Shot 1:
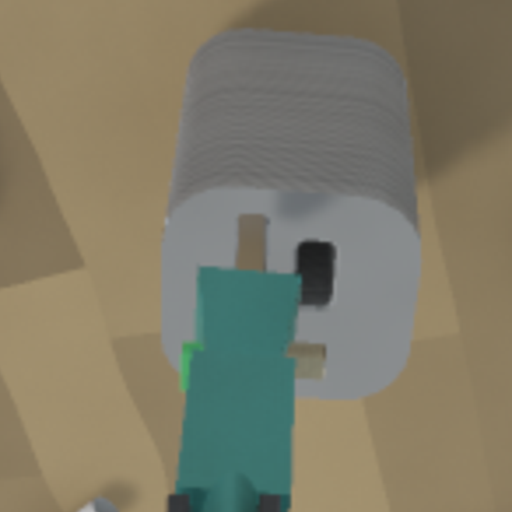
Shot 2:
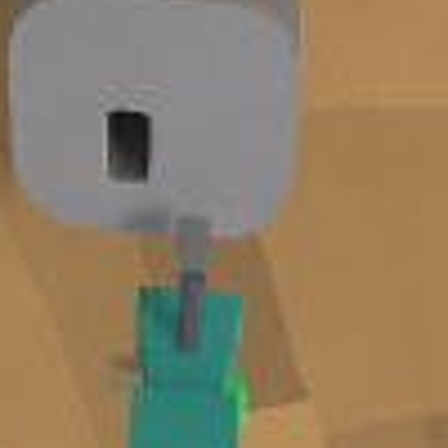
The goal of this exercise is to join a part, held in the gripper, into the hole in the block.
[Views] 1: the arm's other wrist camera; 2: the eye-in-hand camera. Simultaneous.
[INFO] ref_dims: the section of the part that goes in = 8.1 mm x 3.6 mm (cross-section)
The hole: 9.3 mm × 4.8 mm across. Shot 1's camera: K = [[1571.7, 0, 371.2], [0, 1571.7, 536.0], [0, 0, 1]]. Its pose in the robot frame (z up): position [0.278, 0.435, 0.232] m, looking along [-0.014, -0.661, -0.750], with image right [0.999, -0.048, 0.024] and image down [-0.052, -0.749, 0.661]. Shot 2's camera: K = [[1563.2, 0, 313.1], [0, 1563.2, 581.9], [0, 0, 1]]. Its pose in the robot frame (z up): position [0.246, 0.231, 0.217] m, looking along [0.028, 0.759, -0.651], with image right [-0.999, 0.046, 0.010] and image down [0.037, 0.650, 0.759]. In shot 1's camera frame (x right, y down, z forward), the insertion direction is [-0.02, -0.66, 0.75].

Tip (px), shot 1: (251, 243)
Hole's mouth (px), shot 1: (314, 275)
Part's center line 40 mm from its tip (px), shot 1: (235, 458)
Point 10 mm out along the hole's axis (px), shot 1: (314, 321)
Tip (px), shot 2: (193, 244)
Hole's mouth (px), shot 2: (127, 149)
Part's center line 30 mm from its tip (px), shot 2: (182, 427)
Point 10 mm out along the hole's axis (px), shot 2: (121, 203)
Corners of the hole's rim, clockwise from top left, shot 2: (106, 111), (149, 115), (148, 185), (106, 182)
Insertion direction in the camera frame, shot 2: [-0.01, -0.76, 0.65]
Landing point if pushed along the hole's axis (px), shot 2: (195, 211)
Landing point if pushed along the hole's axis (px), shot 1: (253, 216)
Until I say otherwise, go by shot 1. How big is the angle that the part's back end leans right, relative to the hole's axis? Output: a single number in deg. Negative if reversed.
0
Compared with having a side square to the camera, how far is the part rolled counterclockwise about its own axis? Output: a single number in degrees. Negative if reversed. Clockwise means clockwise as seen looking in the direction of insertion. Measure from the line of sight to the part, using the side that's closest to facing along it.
0
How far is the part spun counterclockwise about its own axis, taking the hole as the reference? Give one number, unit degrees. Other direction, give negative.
-1
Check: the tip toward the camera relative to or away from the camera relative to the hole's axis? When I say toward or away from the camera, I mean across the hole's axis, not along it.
Toward
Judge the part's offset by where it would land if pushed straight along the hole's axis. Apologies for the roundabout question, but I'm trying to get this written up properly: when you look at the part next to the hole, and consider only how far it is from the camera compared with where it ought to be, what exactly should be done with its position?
Move it farther from the camera
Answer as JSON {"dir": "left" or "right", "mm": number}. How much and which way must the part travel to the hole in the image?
{"dir": "right", "mm": 7.6}
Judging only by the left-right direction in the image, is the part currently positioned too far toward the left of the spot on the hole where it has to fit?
Yes
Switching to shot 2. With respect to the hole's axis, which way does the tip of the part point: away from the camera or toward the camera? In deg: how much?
0 deg
